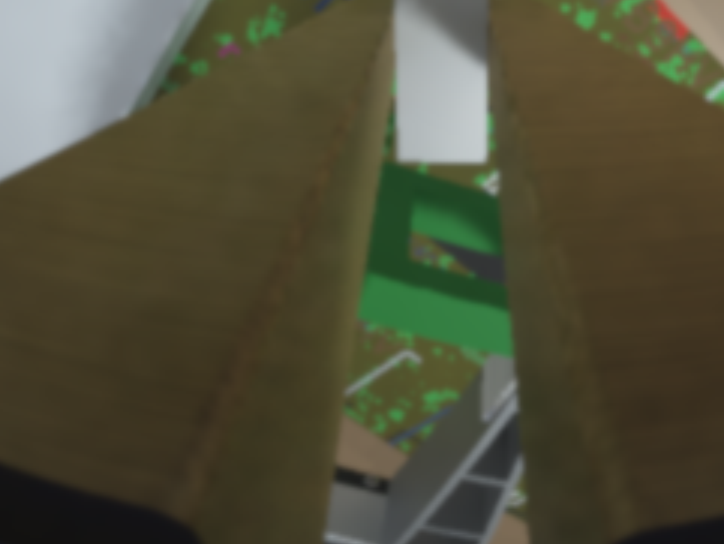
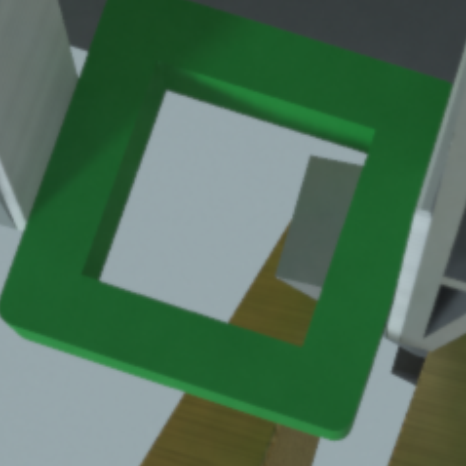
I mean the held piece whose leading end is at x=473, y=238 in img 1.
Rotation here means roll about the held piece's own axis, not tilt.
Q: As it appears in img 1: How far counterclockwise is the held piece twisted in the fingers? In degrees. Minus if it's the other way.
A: 2
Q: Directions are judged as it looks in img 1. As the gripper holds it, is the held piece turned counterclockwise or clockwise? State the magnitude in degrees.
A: counterclockwise, 2 degrees
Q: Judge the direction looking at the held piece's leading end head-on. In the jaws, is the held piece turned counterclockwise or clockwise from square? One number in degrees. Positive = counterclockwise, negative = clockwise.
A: 2
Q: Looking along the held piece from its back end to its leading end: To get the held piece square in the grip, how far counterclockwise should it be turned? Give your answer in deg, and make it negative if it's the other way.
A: 2
